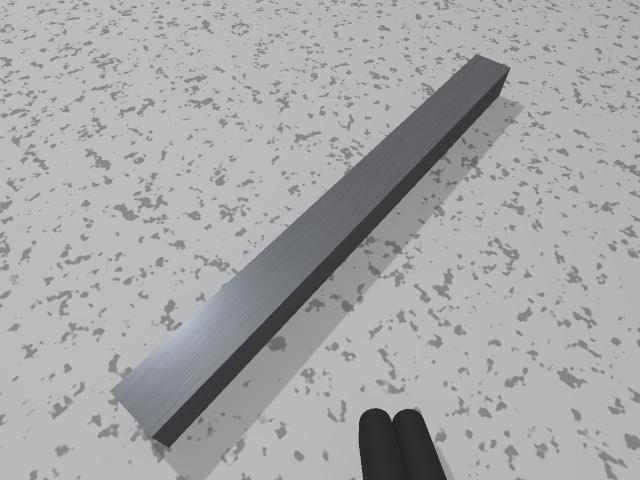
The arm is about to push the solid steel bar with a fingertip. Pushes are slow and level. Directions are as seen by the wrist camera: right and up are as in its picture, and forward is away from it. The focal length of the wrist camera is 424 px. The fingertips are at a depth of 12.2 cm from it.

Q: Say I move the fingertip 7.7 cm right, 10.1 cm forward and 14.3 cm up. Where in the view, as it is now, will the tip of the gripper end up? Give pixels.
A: (505, 73)

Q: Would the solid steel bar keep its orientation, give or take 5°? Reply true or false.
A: true
